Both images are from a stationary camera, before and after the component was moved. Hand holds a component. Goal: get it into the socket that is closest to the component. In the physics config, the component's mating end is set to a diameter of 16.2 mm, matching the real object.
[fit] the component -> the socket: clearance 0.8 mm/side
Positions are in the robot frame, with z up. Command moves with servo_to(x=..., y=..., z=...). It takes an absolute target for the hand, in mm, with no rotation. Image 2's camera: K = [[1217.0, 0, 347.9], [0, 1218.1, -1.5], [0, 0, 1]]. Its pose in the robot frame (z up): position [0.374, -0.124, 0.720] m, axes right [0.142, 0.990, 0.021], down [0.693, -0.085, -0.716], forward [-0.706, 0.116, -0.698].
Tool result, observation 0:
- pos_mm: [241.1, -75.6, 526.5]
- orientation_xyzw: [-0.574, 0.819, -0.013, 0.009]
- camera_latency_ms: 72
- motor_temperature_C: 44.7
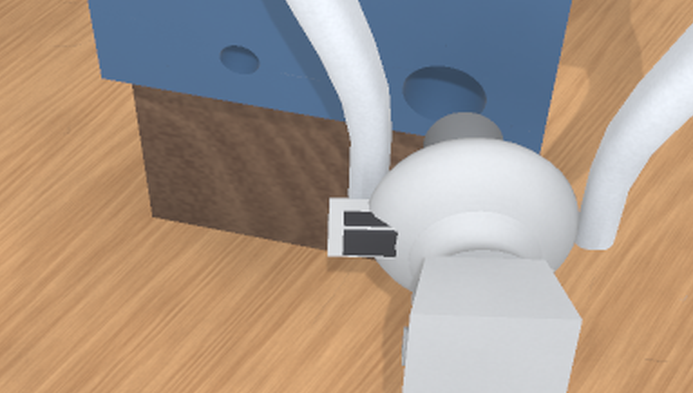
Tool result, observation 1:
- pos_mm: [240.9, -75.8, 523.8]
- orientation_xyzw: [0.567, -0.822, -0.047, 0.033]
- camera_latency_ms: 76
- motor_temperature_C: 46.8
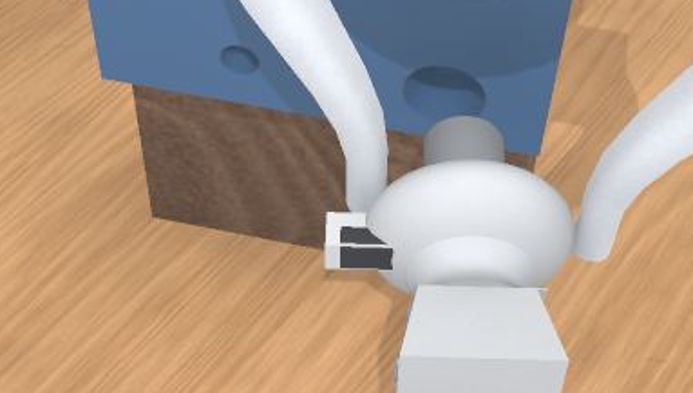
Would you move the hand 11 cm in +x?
servo_to(x=350.9, y=-75.8, z=523.8)

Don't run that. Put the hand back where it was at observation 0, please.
servo_to(x=241.1, y=-75.6, z=526.5)
